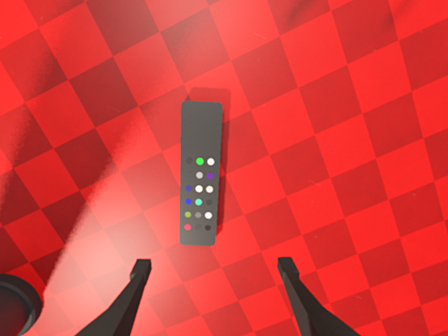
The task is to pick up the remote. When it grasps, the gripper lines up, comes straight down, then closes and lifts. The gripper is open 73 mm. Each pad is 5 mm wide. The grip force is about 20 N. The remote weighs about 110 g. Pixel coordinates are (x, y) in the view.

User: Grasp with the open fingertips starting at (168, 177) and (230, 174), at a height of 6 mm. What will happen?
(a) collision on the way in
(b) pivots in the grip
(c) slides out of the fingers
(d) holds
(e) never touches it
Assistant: d
